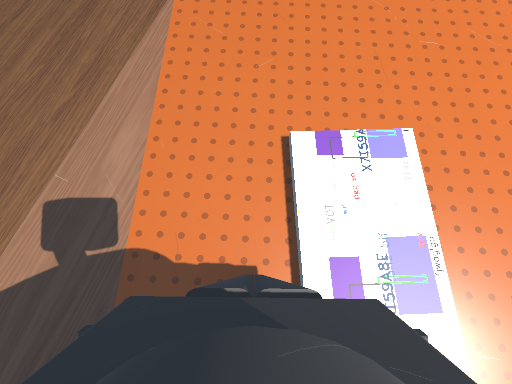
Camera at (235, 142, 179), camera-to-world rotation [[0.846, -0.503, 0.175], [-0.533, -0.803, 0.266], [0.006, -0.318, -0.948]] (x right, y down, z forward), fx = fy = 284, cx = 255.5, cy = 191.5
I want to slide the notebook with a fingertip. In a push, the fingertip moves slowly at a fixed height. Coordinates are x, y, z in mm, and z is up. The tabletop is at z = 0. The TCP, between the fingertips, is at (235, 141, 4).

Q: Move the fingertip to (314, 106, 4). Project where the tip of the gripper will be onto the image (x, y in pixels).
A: (397, 266)

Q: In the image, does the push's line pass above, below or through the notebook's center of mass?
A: Below it

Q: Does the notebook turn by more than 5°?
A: Yes

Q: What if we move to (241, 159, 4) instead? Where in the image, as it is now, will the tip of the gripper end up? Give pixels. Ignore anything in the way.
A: (247, 256)

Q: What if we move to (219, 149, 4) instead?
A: (223, 291)

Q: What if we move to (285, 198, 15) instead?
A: (273, 164)

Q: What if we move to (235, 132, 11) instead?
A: (262, 303)

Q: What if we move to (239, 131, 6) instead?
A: (269, 301)
